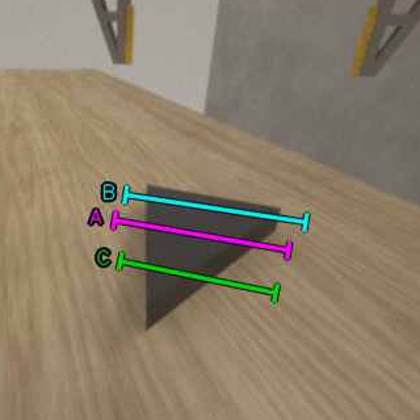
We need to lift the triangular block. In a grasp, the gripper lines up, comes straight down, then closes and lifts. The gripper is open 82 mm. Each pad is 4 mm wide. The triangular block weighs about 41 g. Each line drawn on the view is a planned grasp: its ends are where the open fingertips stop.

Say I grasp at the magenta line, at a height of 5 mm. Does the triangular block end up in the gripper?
Yes.
